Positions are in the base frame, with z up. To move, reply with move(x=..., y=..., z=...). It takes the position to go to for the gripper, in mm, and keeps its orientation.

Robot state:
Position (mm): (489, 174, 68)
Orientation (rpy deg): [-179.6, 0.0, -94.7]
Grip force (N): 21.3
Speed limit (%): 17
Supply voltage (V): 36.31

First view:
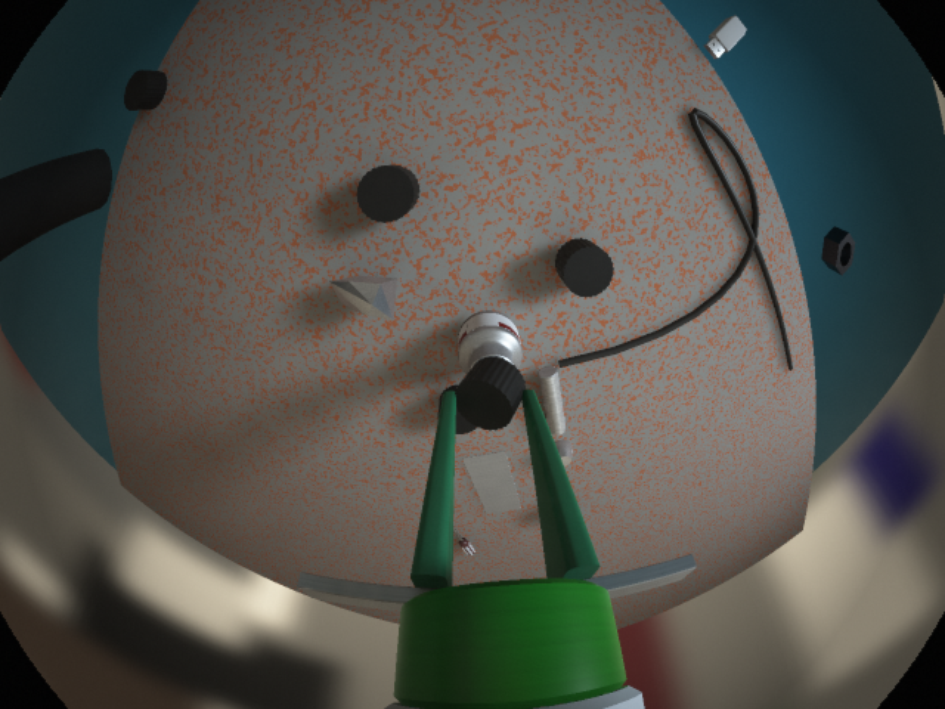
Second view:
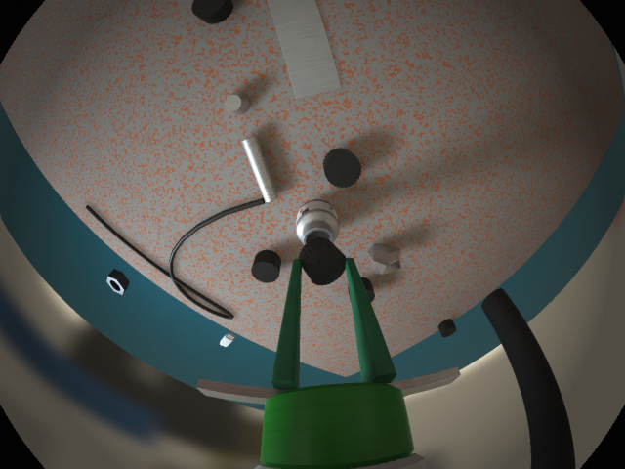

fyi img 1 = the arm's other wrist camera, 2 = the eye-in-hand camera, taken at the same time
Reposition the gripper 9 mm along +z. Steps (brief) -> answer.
Now at (489, 174, 68)
Move by (0, 0, 9)
x: 489 + 0 = 489
y: 174 + 0 = 174
z: 68 + 9 = 77
So: move(x=489, y=174, z=77)
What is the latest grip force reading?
21.3 N
